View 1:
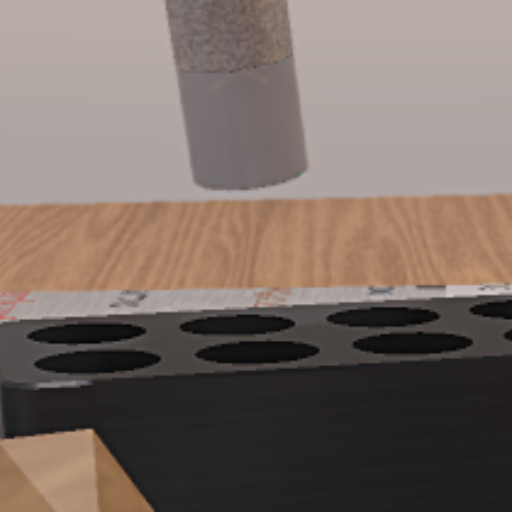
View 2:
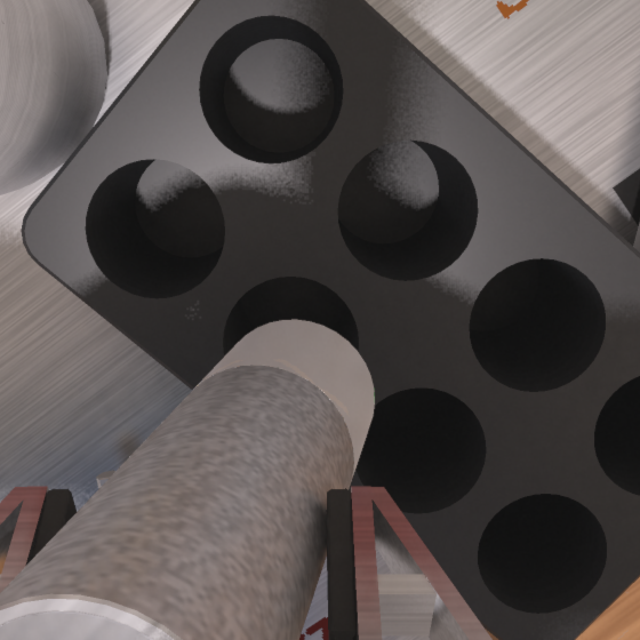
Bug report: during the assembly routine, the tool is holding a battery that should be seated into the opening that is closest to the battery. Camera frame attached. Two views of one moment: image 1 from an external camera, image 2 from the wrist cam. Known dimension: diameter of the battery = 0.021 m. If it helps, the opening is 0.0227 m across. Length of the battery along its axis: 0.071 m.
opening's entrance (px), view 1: [257, 352]
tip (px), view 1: [251, 174]
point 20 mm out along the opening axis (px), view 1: [252, 243]
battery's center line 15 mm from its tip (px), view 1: [239, 92]
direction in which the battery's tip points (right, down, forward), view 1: [0.09, 0.89, 0.44]
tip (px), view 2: [296, 395]
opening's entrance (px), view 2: [290, 343]
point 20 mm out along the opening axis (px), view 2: [288, 376]
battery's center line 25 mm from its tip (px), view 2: [252, 468]
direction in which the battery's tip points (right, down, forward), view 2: [0.18, -0.24, 0.95]
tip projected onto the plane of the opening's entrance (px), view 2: [298, 339]
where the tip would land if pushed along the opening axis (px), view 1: [258, 350]
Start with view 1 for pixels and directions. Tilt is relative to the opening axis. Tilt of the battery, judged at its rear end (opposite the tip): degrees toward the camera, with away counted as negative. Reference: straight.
9°
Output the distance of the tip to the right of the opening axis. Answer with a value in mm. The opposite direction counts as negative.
0
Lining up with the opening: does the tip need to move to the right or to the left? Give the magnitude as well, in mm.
0 mm
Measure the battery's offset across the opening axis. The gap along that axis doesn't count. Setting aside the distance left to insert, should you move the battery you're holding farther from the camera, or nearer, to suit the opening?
Nearer
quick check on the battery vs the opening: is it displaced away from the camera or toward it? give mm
away from the camera, 1 mm
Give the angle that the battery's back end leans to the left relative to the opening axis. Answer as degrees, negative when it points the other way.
6
